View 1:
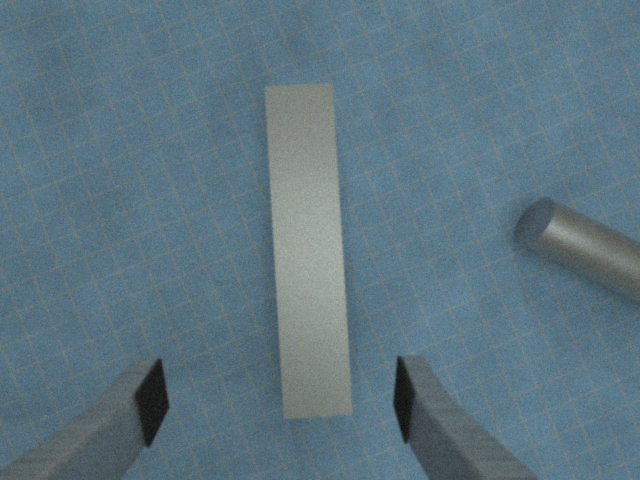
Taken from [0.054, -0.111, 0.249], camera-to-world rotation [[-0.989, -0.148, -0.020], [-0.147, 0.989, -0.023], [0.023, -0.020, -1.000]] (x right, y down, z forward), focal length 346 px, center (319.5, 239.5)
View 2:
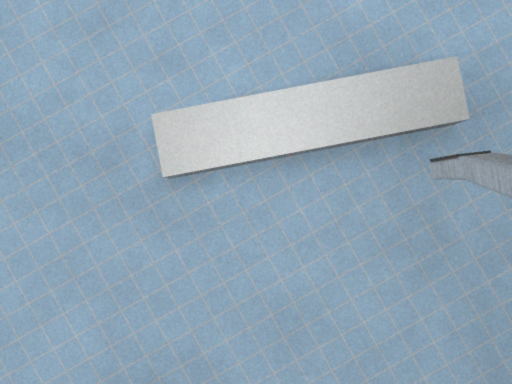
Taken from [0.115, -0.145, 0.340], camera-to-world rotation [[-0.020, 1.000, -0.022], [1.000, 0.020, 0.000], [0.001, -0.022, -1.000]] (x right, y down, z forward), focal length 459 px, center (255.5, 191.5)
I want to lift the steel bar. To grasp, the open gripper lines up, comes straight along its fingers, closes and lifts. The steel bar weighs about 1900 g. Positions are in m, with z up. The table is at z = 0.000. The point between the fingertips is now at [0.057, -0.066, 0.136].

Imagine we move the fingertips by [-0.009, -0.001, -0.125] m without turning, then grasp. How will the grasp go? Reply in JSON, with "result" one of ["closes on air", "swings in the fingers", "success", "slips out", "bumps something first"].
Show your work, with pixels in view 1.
Open fingertips: [256, 311] and [364, 310]
Their height above the table: 0.011 m
Way in: clear.
The fingers overlap it by 0.019 m from their tips.
Width at the pads: 0.045 m
Once gripped, the pads press on it head-on.
Weight: about 1900 g
Center of mass: [308, 249]
That's more twist than the pads can resist.
Answer: {"result": "swings in the fingers"}
